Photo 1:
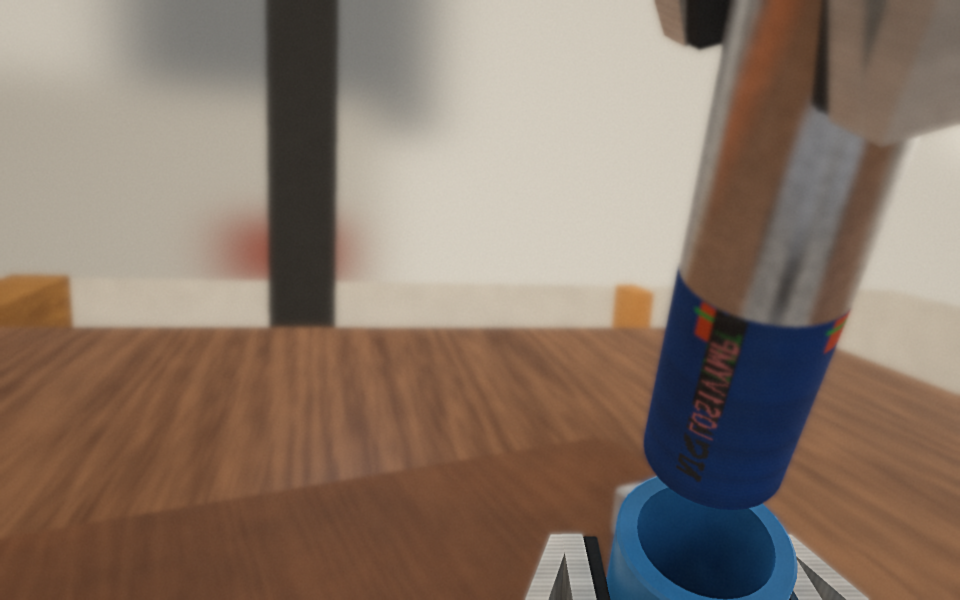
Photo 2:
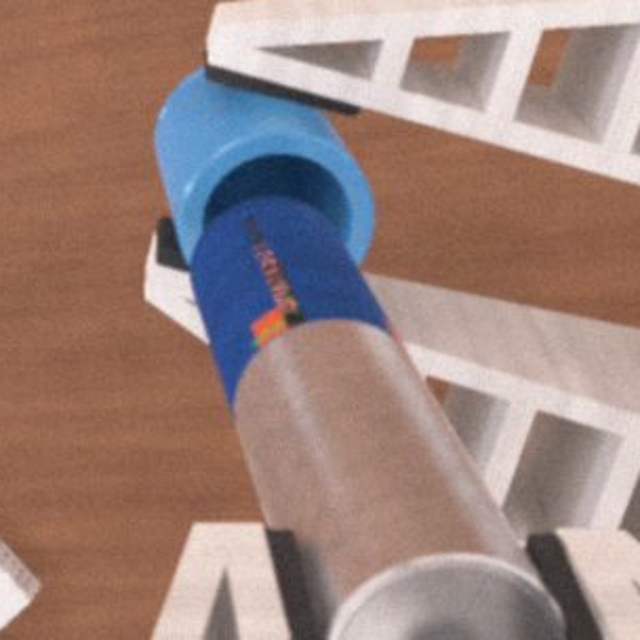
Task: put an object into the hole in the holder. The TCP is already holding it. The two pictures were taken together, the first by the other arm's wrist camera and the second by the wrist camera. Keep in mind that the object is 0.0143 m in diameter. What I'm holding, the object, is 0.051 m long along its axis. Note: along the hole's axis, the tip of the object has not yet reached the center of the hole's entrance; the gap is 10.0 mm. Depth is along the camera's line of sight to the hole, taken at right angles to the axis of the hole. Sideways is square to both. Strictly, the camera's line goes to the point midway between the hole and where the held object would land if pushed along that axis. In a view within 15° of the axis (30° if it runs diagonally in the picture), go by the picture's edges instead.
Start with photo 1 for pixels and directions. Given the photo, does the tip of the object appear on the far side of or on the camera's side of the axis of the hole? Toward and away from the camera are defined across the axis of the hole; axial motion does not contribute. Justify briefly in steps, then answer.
Photo 1: tip at (711, 455), hole at (704, 537)
Photo 2: tip at (266, 267), hole at (276, 223)
Let g be the gap along the axis, d the offset away from photo 1's camera, and s the offset to the right in photo 1
s ≈ -1.7 mm
In photo 1 it looks 8.1 mm out along the axis: 0.64 g + 0.77 d + 0.01 s = 8.1
In photo 2 it looks 3.2 mm out along the axis: 0.44 g - 0.81 d - 0.39 s = 3.2
Solving: g = 9.9 mm, d = 2.3 mm
Final answer: Far side

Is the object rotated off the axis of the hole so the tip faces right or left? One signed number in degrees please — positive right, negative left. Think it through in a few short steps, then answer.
Tip at (711, 455)
30 mm back along its center line: (785, 201)
If it were straight, that would be at (783, 195)
The difference has a component of 3.7 px right
At about 13.52 px/mm, that's 3.7 / 13.52 = 0.3 mm
Its tail end leans asin(0.3 / 30) = 1° that way, so its tip points left
Final answer: -1

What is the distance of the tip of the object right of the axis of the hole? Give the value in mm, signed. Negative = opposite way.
-1.7

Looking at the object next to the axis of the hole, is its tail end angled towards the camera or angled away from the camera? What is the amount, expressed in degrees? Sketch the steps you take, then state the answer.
If it were straight, the object would be seen about 46° from end-on
It's seen about 44° from end-on
Its tail end leans 46 - 44 = 2° towards the camera, so its tip points away from the camera
Final answer: Towards, 2 degrees

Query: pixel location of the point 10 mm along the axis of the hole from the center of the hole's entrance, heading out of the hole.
(723, 475)

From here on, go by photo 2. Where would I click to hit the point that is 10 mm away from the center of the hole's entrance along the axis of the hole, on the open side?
(296, 268)

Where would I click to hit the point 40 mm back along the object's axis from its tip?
(394, 551)

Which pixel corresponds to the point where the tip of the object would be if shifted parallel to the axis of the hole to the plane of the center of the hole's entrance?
(248, 222)

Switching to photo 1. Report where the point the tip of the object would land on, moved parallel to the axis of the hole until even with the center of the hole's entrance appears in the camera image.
(694, 516)

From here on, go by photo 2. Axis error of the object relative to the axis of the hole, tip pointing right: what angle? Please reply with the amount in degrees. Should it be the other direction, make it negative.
-1
